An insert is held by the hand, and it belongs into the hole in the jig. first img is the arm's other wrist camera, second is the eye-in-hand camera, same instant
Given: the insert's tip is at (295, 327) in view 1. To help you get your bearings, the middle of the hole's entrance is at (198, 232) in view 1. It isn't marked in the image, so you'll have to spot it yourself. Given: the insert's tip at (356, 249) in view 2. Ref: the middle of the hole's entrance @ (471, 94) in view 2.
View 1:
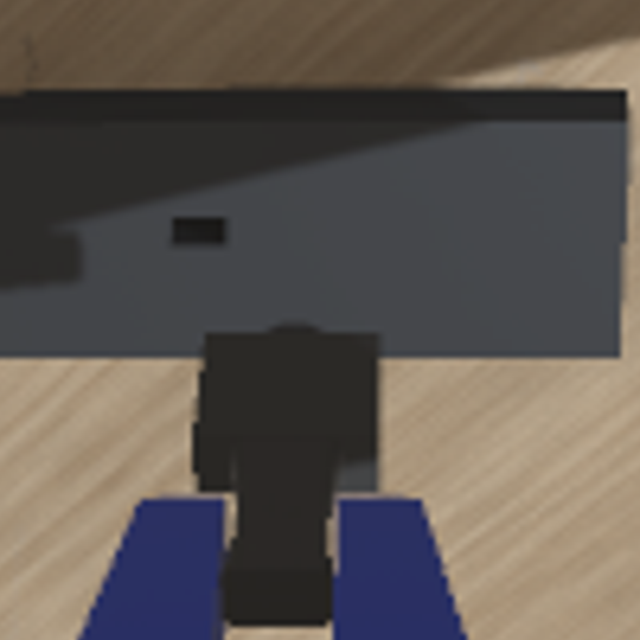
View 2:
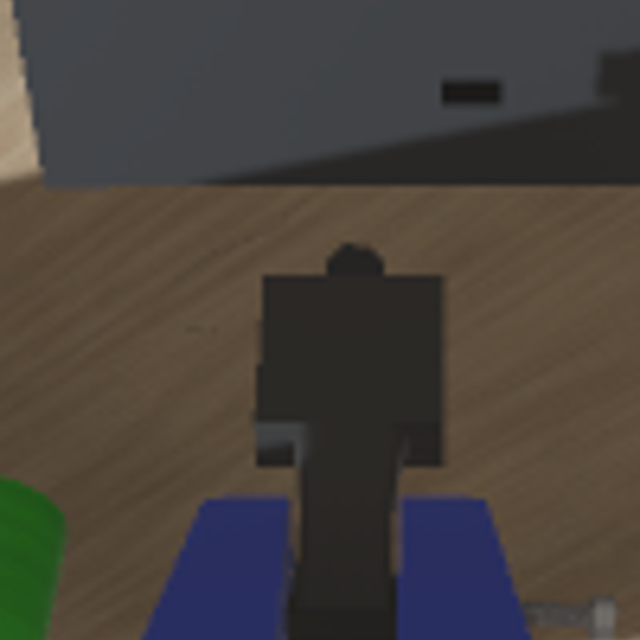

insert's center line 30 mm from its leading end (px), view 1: (281, 534)
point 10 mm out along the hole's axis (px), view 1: (190, 285)
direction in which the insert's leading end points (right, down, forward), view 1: [0.00, -0.60, 0.80]
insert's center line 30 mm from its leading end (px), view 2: (346, 542)
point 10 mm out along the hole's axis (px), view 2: (472, 175)
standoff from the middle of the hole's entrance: 18 mm
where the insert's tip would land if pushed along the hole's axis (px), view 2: (362, 97)
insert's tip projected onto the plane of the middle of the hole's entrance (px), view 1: (302, 228)
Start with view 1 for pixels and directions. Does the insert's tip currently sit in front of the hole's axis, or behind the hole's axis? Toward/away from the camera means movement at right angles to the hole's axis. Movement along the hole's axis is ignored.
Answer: in front
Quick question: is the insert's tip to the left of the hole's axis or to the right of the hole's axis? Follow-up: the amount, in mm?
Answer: right, 9 mm
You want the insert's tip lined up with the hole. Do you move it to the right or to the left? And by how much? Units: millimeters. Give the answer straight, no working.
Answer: left, 9 mm
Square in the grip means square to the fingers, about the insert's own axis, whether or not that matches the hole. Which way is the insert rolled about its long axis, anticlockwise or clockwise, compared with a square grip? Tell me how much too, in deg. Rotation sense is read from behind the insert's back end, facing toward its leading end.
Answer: Can't tell exactly from this view: somewhere between 12.0° clockwise and 21.0° anticlockwise. A closer look or another angle would help.
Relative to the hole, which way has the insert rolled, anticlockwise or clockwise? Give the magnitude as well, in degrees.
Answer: Can't tell exactly from this view: somewhere between 28.0° clockwise and 5.0° anticlockwise. I'd look again from closer, or from another side.
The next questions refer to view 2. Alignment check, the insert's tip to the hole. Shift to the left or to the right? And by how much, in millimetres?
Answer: right, 9 mm
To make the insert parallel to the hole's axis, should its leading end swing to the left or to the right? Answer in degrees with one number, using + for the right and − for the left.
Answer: 0.0
